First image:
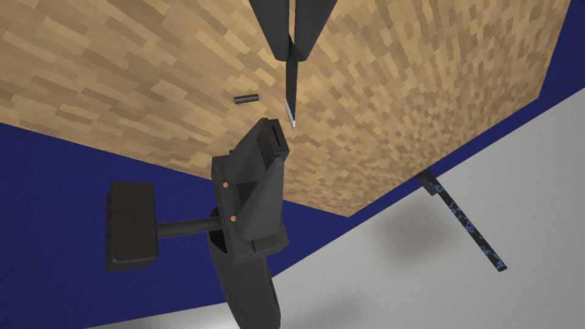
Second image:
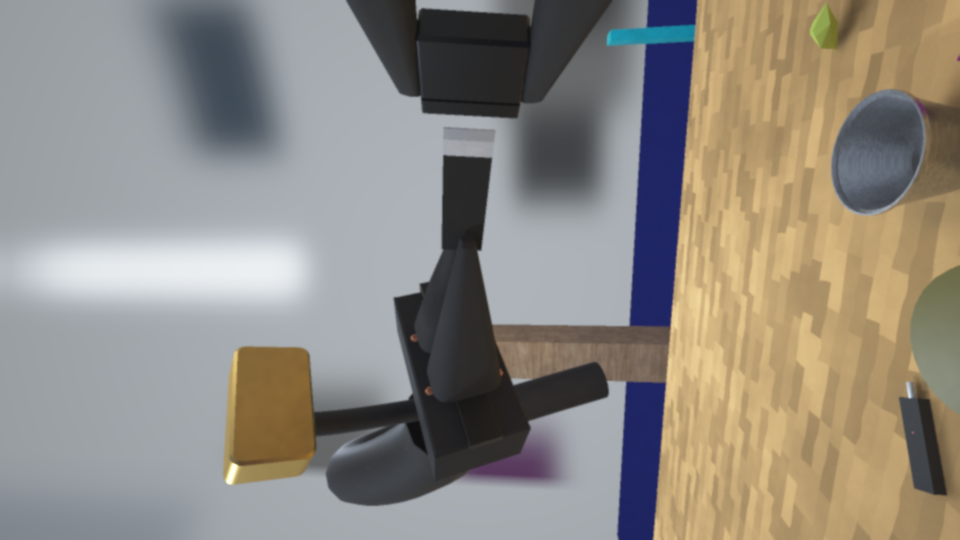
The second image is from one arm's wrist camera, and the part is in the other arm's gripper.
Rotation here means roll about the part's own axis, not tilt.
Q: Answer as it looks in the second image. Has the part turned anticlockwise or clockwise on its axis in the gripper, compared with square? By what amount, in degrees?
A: 17° clockwise
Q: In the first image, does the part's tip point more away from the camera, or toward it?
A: Away
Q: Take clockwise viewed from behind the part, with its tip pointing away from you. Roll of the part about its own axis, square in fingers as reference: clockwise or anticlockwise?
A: Anticlockwise
